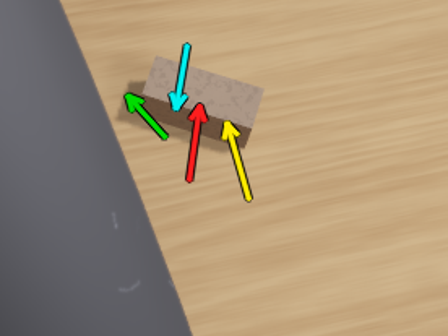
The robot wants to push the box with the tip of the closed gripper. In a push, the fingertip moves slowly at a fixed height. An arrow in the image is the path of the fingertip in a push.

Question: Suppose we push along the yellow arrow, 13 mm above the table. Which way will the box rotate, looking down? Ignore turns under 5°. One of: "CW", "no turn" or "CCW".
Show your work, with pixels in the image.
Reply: The push goes from (248, 198) to (227, 123).
In the image, it goes mostly up.
The center of mass is at (201, 103).
The push's line passes right of the center of mass.
Pushing up, right of the center of mass, turns it counterclockwise.
Answer: CCW
